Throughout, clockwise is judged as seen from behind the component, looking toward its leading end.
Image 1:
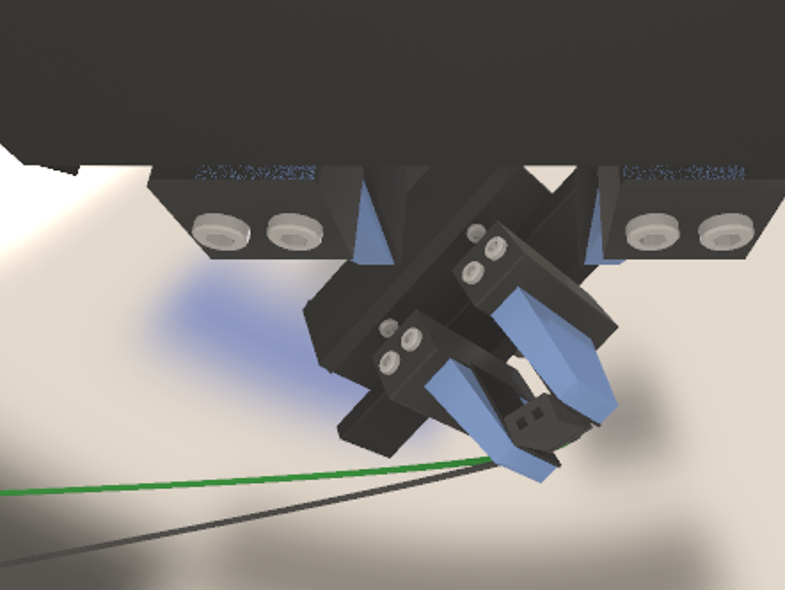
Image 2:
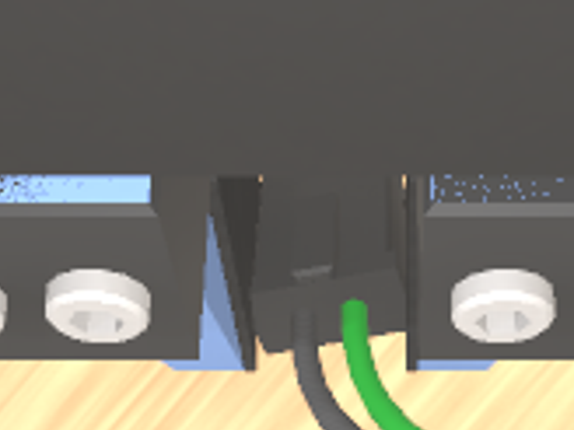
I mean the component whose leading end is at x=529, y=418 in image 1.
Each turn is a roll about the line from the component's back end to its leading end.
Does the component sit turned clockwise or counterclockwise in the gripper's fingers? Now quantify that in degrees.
Counterclockwise, 14°
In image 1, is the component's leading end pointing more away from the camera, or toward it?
Toward
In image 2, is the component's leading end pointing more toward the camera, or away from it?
Away
